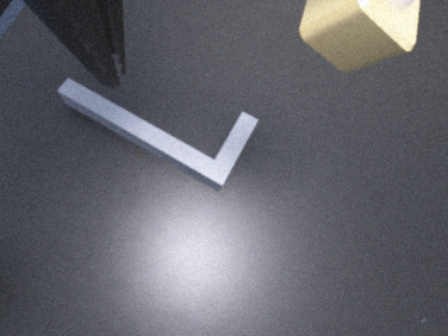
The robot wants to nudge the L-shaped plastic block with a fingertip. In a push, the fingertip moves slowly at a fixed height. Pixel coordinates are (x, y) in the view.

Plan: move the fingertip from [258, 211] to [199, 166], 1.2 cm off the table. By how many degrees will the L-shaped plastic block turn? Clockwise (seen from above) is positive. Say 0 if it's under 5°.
0
